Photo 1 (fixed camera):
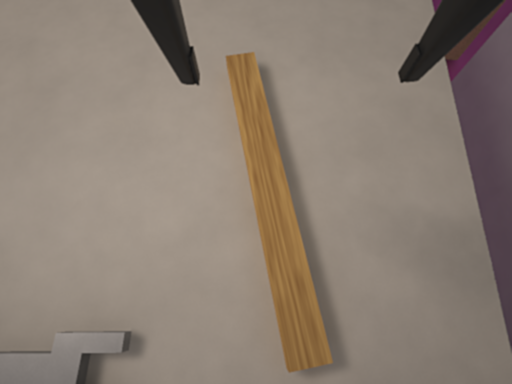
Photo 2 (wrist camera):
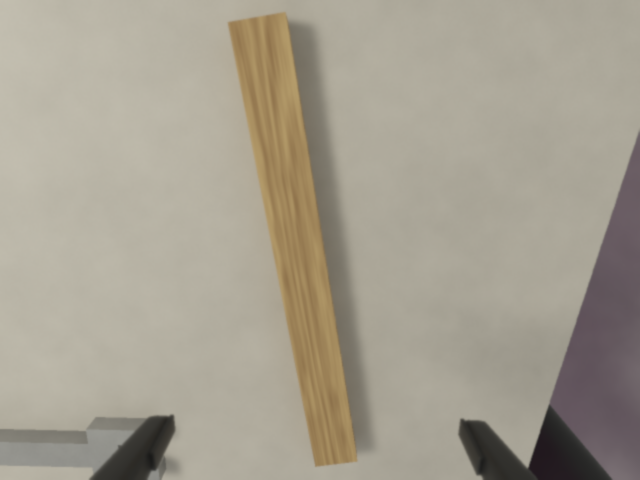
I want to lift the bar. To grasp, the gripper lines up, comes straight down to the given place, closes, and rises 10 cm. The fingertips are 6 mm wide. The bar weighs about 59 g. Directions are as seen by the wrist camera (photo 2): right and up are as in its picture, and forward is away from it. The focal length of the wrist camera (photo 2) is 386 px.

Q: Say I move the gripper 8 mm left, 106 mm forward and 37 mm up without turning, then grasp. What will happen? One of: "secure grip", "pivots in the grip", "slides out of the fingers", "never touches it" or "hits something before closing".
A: secure grip

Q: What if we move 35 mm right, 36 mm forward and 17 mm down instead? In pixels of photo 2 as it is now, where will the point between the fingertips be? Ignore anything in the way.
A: (407, 423)

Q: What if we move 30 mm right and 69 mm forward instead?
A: (380, 354)
